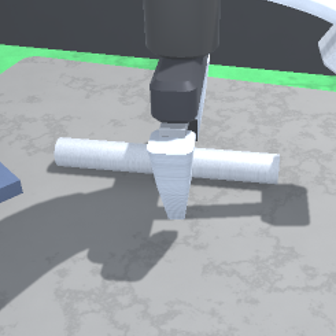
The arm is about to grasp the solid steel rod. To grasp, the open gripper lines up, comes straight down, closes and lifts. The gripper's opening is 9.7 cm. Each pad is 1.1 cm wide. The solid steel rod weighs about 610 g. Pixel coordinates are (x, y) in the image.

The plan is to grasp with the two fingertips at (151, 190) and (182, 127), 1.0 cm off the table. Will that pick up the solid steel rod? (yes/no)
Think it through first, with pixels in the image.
Way in: clear.
The fingers overlap it by 1.4 cm from their tips.
Width at the pads: 2.3 cm
Once gripped, the pads press on it head-on.
Weight: about 610 g
Center of mass: (166, 160), 0.1 cm horizontally from the middle of where it's gripped
The pads can hold that.
Answer: yes
